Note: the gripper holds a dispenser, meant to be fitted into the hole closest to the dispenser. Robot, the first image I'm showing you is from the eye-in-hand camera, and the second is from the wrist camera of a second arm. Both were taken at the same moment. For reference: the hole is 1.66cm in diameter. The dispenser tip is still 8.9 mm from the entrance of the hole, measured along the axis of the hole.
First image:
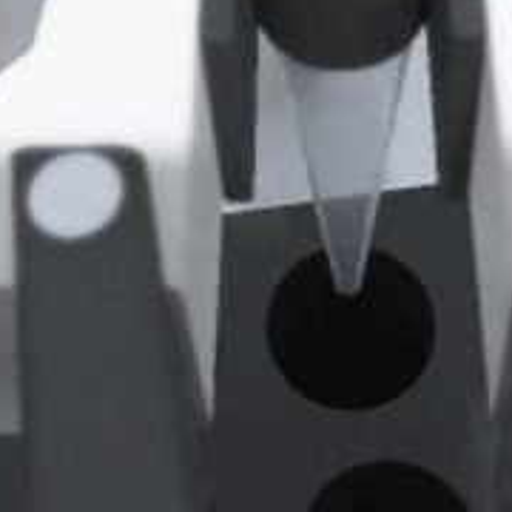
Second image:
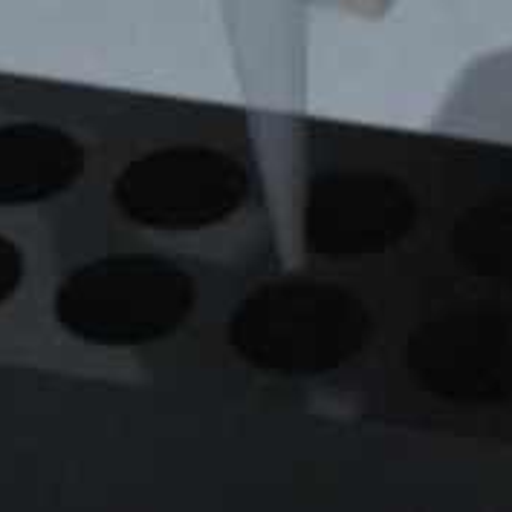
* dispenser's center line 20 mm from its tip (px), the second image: (276, 115)
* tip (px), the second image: (293, 265)
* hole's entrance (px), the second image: (299, 326)
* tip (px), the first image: (347, 283)
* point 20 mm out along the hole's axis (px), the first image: (348, 228)
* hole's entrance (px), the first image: (350, 324)
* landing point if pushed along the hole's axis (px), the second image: (300, 327)
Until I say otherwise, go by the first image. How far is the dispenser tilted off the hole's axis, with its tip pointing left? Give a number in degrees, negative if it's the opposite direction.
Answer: 0
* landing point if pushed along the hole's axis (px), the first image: (348, 323)
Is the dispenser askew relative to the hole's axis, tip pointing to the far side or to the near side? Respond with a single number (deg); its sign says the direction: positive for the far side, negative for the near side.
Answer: 0
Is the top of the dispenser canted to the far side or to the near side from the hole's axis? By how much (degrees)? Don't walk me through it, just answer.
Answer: 0 deg
